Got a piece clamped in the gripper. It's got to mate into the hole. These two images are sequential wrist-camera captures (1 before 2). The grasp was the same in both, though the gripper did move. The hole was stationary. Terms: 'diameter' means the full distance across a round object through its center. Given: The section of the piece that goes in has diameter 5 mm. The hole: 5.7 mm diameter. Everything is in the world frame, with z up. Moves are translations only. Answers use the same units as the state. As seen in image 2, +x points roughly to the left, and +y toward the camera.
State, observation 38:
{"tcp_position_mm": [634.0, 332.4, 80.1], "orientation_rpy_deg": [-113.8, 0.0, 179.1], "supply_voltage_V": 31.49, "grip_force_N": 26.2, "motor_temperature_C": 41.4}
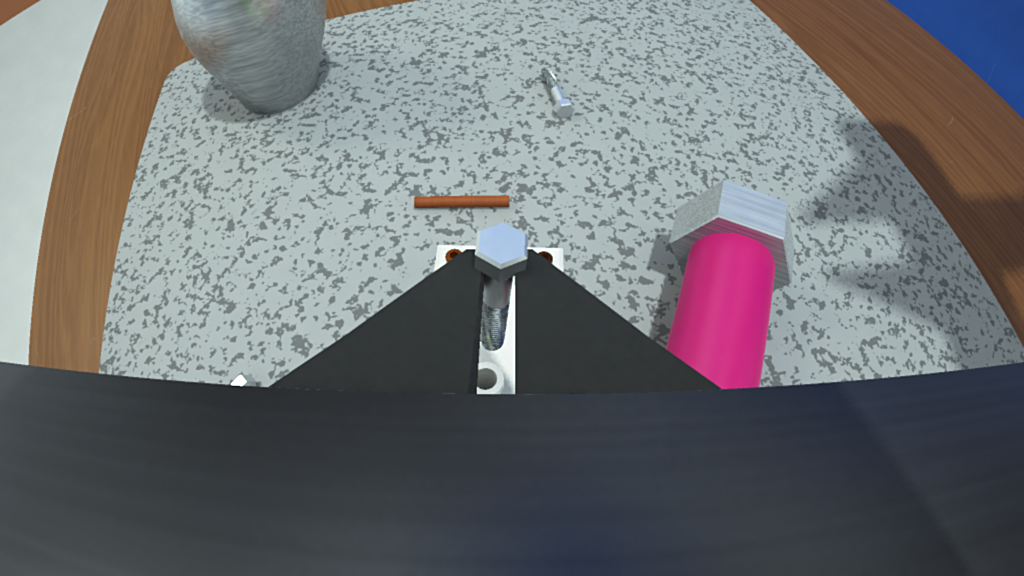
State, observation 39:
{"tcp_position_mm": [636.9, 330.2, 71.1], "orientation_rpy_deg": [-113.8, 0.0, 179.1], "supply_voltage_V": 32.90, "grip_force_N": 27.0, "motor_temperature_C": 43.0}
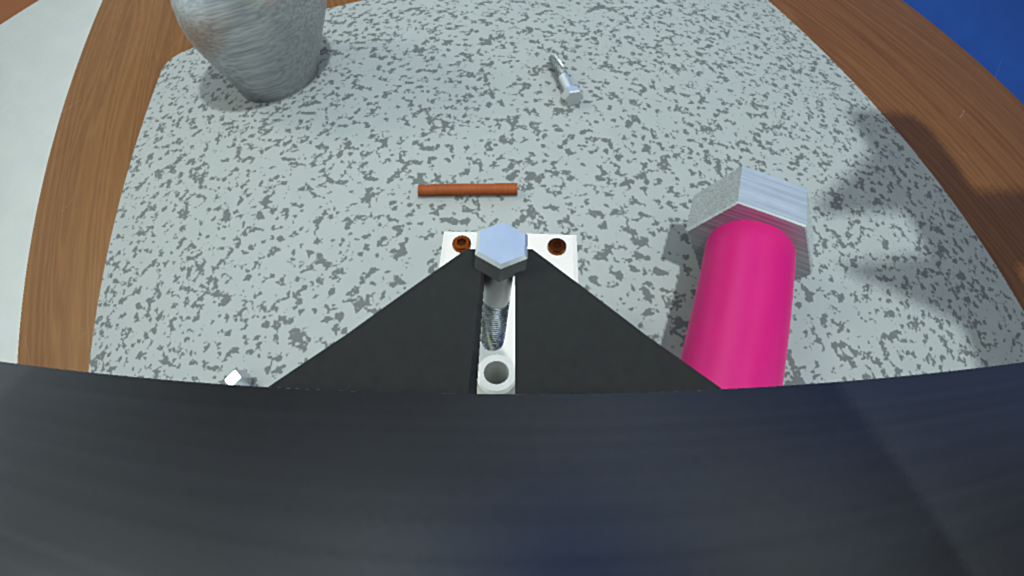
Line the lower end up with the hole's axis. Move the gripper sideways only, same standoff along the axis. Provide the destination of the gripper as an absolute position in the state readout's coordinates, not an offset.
[636.5, 331.0, 71.1]
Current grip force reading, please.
27.0 N
